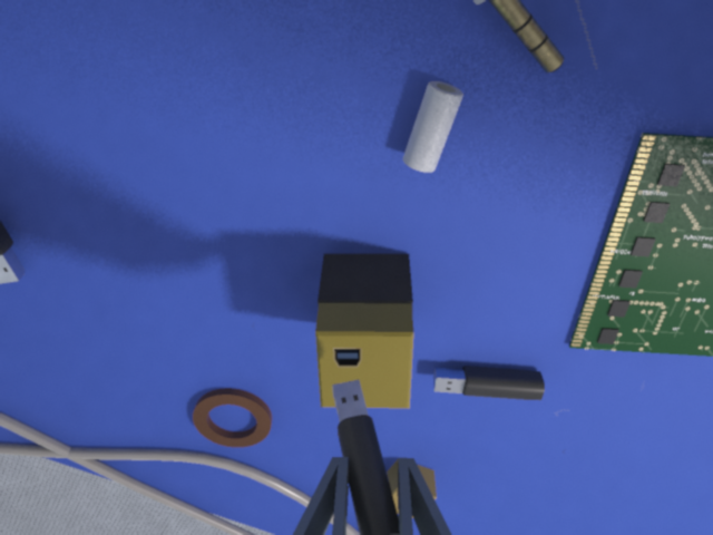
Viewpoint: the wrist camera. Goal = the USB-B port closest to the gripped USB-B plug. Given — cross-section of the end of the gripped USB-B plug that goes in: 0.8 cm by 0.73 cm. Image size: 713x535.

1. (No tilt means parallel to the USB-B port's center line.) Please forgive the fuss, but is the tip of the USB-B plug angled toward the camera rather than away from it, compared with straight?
Yes

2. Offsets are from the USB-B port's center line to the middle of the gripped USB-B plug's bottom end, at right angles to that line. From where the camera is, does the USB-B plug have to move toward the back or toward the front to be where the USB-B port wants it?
back

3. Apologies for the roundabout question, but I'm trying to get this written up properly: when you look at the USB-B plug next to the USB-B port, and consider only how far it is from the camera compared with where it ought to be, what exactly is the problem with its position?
It's too close to the camera

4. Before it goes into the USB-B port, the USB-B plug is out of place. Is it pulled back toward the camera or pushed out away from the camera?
Pulled back

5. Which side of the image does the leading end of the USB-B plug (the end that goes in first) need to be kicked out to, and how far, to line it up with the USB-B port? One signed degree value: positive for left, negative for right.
-15°

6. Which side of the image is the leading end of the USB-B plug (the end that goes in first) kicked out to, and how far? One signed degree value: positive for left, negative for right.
15°

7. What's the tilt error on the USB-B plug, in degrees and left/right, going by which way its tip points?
15° left
